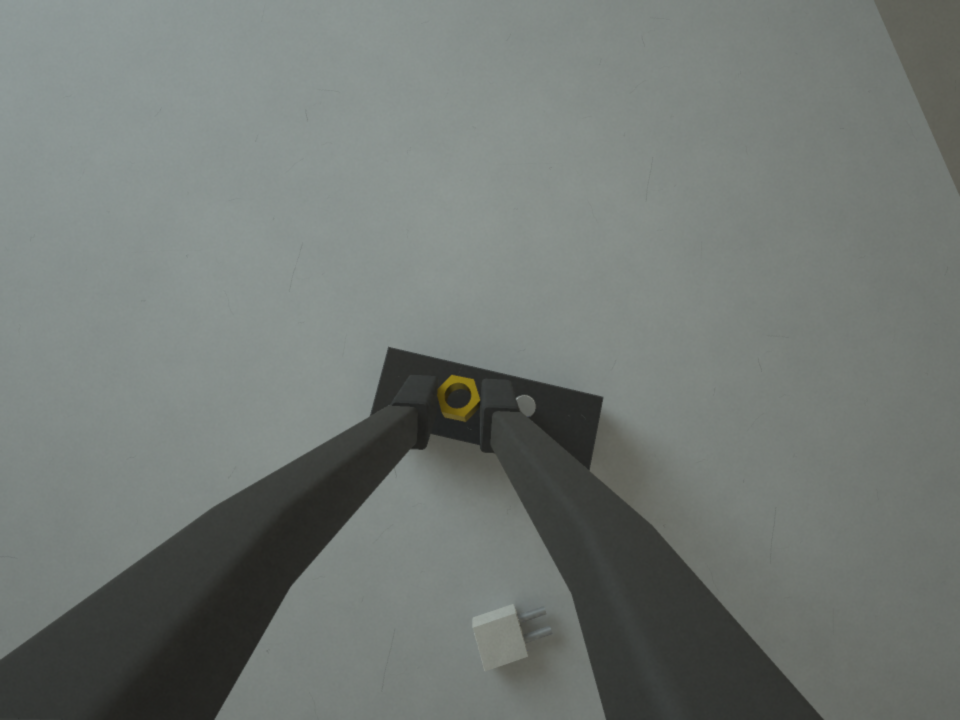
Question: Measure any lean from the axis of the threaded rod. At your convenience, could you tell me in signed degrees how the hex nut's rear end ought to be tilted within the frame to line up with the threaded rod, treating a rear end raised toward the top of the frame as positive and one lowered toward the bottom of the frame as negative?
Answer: -14°

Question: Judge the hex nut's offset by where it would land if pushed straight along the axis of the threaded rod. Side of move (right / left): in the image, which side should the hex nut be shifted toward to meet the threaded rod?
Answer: Right

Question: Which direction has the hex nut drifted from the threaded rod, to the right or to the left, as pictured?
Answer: It has drifted to the left.

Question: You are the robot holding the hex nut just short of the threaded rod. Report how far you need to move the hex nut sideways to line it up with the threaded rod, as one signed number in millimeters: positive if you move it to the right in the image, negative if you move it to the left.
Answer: +22.2 mm

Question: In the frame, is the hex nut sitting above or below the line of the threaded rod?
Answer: Above

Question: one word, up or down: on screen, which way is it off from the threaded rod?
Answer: up

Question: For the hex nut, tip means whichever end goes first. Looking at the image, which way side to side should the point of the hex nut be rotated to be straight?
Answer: Left
